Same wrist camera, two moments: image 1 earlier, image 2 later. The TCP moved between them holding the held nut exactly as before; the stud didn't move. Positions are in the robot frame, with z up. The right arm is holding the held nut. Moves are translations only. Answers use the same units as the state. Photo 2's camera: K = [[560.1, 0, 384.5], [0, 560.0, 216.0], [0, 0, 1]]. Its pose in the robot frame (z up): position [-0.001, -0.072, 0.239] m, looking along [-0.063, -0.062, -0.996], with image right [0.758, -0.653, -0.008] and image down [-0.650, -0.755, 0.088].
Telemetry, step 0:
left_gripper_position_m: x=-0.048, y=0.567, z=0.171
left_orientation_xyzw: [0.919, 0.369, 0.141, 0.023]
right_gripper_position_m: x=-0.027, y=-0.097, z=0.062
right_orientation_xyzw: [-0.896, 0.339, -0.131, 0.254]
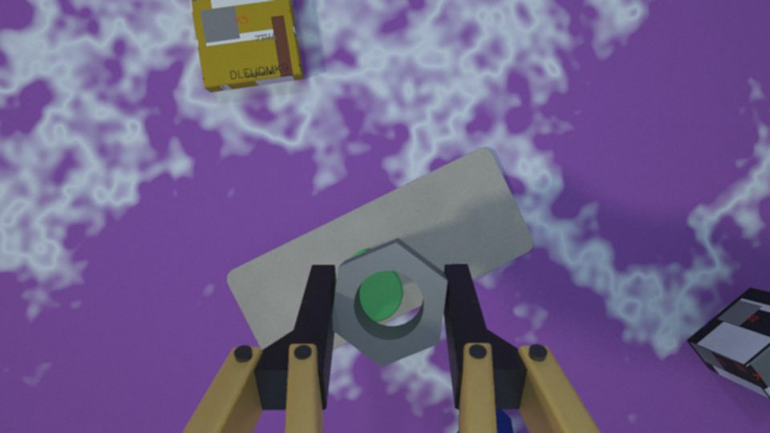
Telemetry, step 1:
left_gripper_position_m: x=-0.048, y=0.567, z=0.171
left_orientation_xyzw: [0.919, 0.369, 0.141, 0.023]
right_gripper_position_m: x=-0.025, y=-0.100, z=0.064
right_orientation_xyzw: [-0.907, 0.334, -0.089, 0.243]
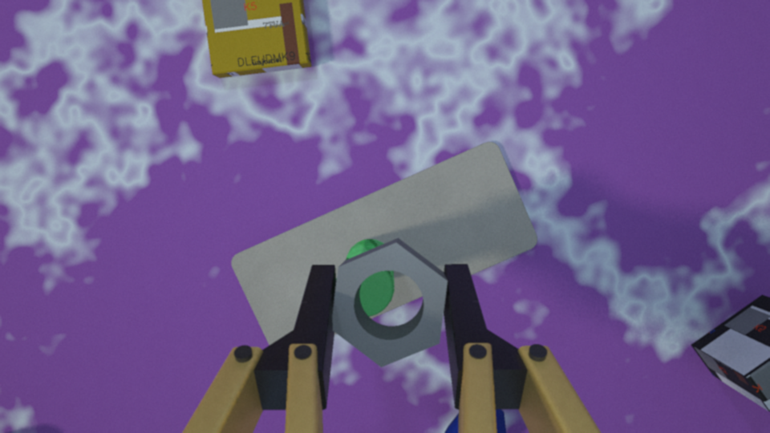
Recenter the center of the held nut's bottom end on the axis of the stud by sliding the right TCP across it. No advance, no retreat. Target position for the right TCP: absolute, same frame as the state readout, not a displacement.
x=-0.031, y=-0.093, z=0.064
